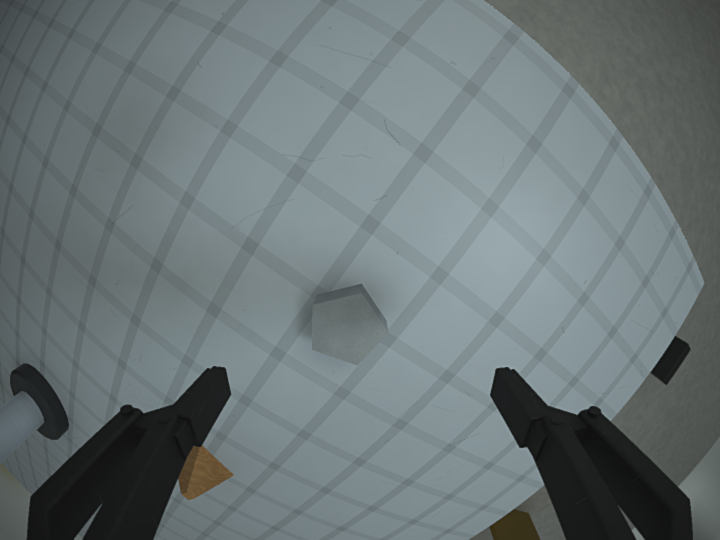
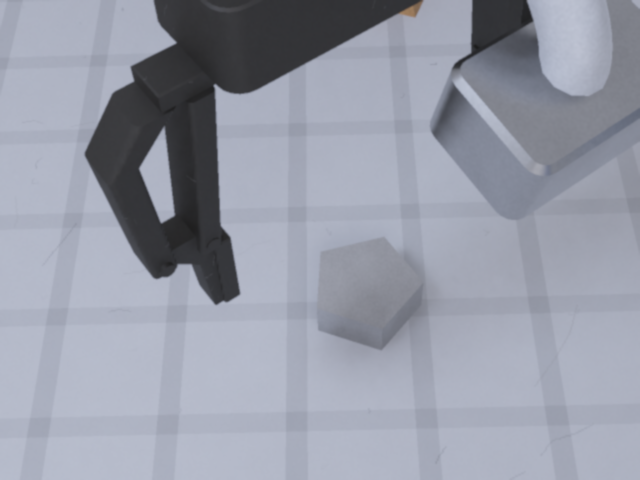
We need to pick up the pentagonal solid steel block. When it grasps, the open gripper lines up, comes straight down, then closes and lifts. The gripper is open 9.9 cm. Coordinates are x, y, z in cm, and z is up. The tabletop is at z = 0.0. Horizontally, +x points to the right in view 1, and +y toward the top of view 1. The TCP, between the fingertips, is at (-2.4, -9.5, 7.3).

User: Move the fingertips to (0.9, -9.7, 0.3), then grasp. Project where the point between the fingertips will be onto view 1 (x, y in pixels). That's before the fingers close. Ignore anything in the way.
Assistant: (419, 317)

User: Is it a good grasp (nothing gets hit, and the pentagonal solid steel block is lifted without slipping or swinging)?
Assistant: No
